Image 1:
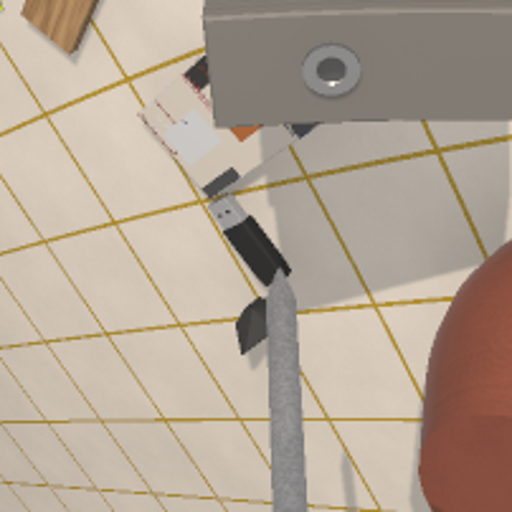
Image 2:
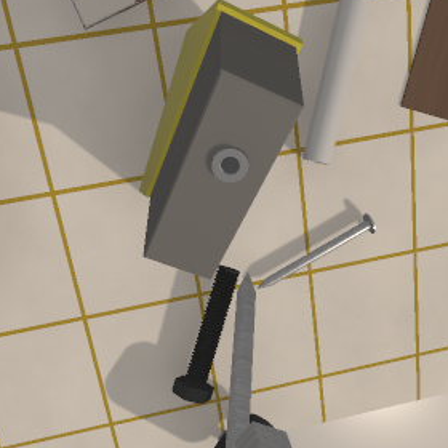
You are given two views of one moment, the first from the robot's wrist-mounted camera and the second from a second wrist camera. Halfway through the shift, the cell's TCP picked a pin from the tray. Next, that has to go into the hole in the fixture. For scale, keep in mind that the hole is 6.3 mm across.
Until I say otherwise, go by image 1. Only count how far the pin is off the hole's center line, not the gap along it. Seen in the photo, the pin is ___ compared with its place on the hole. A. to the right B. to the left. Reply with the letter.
B
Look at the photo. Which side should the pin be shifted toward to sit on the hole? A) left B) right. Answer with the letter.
B
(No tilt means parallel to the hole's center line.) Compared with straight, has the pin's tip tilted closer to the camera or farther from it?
Closer to the camera.
